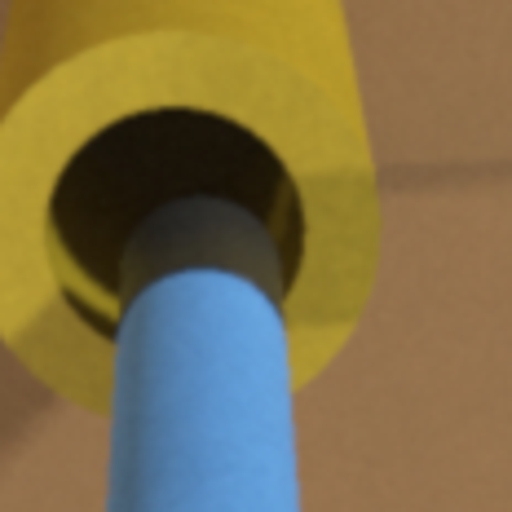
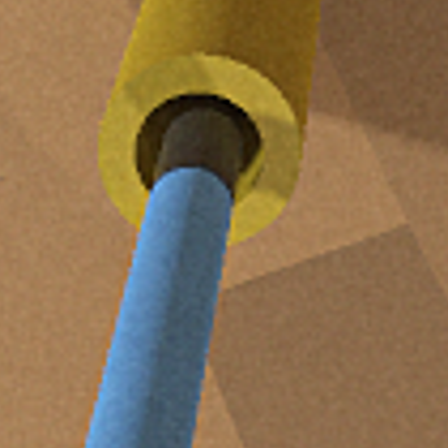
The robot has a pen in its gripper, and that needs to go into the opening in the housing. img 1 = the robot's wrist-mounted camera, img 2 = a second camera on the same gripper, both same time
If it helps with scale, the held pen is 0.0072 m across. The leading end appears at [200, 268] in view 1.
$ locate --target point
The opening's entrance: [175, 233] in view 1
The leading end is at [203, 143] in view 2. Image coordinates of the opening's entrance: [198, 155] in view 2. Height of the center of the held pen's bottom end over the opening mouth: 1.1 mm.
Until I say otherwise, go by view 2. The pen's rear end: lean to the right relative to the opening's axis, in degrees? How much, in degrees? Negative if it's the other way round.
0
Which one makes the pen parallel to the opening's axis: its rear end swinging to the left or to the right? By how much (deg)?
0°
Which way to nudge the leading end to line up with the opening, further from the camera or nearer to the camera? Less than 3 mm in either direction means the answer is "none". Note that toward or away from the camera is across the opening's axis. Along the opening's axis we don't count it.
none
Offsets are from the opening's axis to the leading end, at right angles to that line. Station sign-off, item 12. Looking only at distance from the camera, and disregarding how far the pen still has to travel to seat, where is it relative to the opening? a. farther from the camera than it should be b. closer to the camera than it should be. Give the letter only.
b
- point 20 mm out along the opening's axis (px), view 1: [174, 365]
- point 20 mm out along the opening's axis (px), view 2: [174, 260]
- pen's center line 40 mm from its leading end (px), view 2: [153, 379]
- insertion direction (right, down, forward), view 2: [0.19, -0.64, 0.75]
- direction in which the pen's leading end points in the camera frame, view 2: [0.18, -0.64, 0.75]
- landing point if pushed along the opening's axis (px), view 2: [204, 138]
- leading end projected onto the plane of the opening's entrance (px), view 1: [200, 261]
